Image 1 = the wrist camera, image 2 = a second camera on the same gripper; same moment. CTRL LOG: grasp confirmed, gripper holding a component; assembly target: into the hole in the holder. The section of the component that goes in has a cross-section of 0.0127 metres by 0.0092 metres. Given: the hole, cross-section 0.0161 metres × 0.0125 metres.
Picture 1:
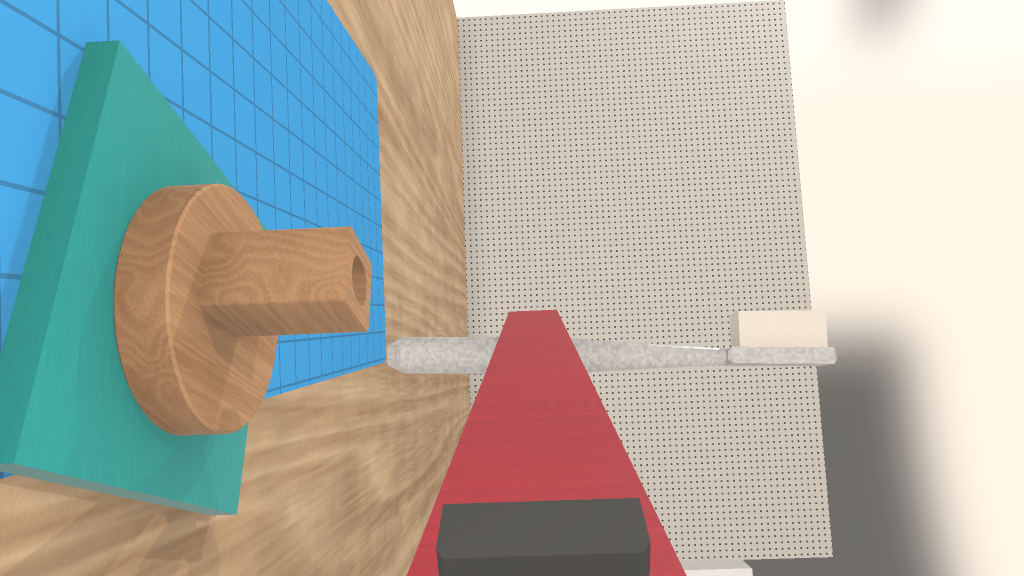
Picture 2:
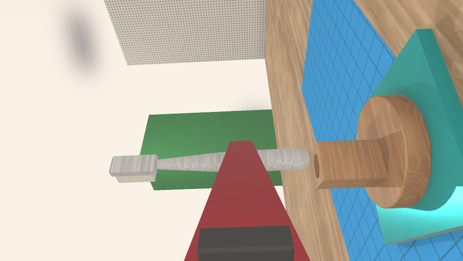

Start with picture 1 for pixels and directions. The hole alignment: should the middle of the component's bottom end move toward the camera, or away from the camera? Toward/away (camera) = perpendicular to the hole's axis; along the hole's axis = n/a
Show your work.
Picture 1: leading end at (390, 355), hole at (359, 280)
Picture 2: leading end at (307, 158), hole at (316, 165)
Let g be the gap along the axis, d the offset away from picture 1's camera, and s the offset downward in picture 1
s ≈ 20.3 mm
In picture 1 it looks 6.9 mm out along the axis: 0.97 g + 0.24 d - 0.01 s = 6.9
In picture 2 it looks -4.3 mm across the axis (down is positive): -0.77 d - 0.64 s = -4.3
Solving: g = 10.1 mm, d = -11.3 mm
=> away

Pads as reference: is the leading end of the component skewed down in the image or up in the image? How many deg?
up, 1 degree

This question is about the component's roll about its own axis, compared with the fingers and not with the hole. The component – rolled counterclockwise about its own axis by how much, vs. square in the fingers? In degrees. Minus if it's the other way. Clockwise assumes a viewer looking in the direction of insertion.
-31

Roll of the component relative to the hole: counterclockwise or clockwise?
counterclockwise

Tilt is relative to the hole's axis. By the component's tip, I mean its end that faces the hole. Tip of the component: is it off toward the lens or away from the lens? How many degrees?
Away from the lens, 2°

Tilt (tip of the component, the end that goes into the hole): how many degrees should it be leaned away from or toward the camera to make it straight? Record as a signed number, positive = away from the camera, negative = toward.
-2°
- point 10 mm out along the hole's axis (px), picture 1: (395, 279)
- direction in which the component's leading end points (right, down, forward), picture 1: [-1.00, 0.00, 0.07]
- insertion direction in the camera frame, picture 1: [-1.00, 0.04, 0.03]
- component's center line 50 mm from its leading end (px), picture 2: (219, 162)
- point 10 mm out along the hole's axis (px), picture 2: (300, 166)
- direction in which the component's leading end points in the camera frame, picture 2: [1.00, -0.04, 0.02]
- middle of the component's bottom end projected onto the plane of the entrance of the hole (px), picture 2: (325, 157)
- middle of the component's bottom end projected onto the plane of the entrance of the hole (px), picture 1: (351, 356)
